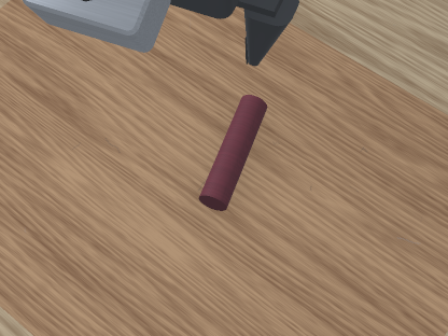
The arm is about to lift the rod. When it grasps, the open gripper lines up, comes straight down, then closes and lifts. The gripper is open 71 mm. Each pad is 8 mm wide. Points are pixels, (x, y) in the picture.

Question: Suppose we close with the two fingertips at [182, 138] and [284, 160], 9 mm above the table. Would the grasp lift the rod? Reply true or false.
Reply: true
